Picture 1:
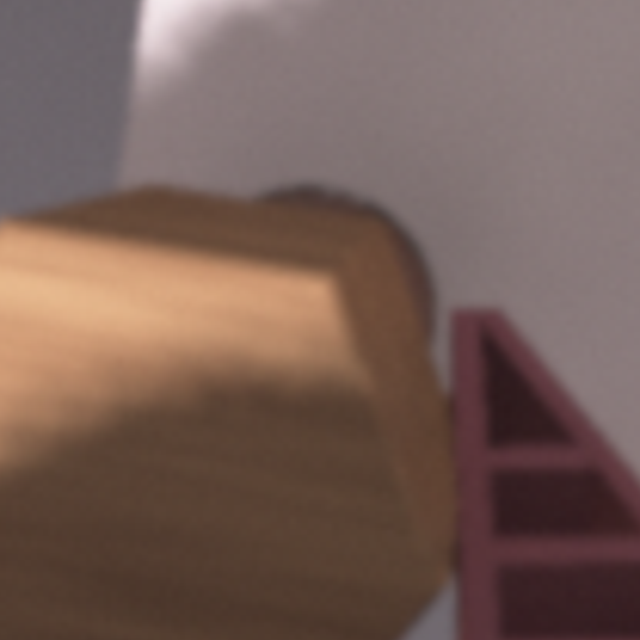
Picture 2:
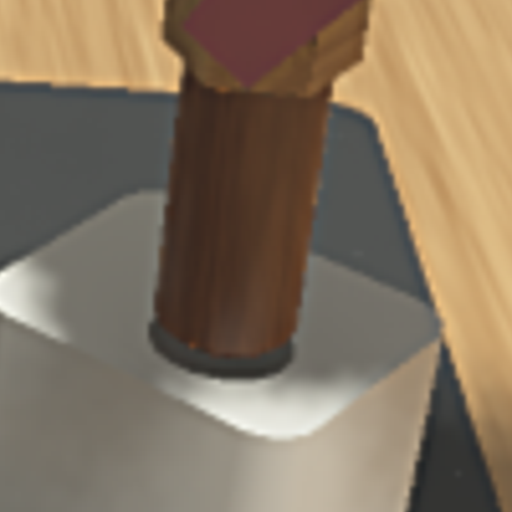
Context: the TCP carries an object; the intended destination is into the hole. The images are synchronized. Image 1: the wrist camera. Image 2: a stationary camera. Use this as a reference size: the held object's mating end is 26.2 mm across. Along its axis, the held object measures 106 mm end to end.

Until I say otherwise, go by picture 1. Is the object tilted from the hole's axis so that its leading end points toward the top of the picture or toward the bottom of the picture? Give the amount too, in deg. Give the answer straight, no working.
Down, 0.9 degrees

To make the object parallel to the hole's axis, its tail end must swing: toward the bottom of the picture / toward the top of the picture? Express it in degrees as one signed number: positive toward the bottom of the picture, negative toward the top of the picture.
+0.9

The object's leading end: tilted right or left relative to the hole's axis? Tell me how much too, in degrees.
Right, 2.5 degrees

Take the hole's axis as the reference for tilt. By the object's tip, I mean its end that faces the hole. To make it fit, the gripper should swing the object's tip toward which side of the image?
Left
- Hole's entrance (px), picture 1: [310, 312]
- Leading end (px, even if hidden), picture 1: [308, 316]
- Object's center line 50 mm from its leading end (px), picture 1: [250, 383]
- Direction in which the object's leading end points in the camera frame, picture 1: [0.05, -0.09, 0.99]
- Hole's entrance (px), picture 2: [221, 340]
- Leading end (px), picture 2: [224, 322]
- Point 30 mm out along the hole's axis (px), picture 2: [244, 203]
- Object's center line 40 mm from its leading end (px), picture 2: [248, 139]
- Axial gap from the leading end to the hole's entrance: 4 mm
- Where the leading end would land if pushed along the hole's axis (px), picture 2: [221, 340]
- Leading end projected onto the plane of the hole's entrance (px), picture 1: [310, 311]
